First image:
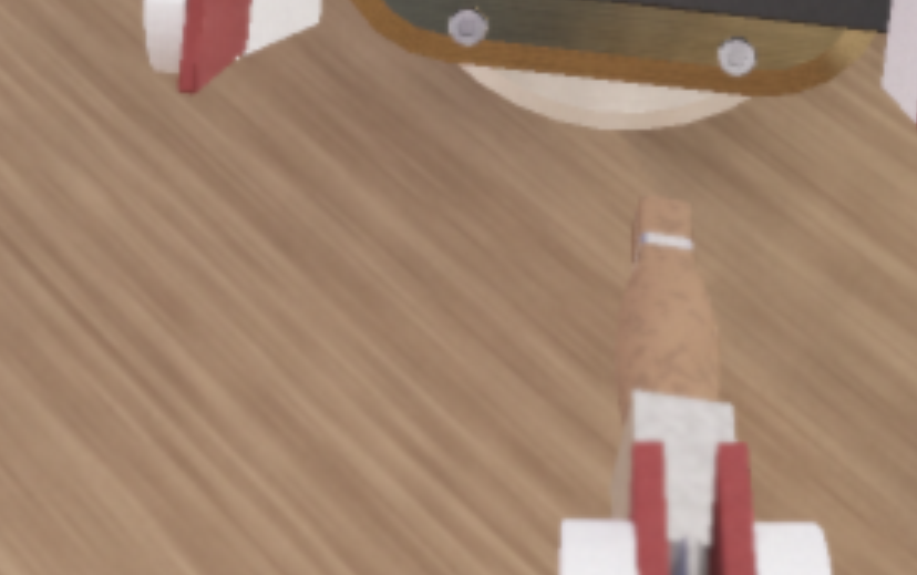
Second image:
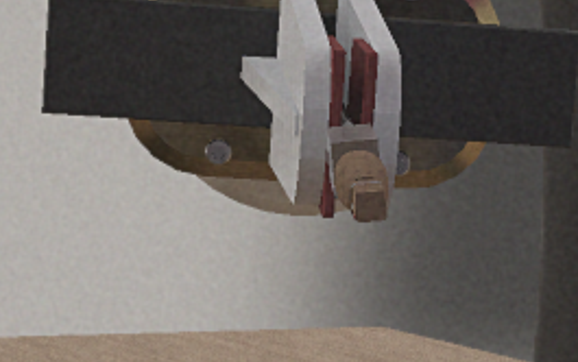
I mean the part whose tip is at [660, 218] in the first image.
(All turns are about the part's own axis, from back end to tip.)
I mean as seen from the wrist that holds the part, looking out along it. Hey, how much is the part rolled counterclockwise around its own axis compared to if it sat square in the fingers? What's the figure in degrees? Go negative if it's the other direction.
-9

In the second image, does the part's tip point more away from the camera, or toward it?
Toward
